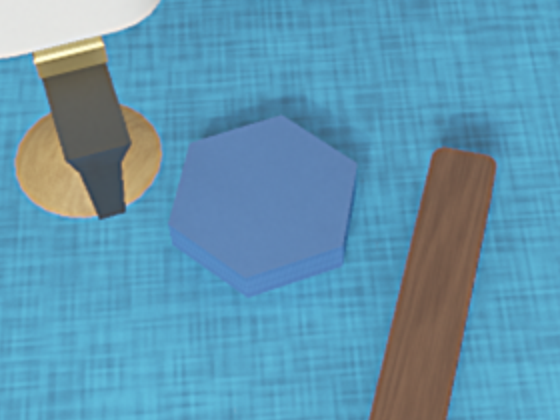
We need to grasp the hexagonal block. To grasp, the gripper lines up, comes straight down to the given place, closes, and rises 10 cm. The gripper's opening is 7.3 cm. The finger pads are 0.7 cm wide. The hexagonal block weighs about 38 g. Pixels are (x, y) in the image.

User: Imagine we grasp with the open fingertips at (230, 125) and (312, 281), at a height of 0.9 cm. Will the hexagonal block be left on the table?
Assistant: No
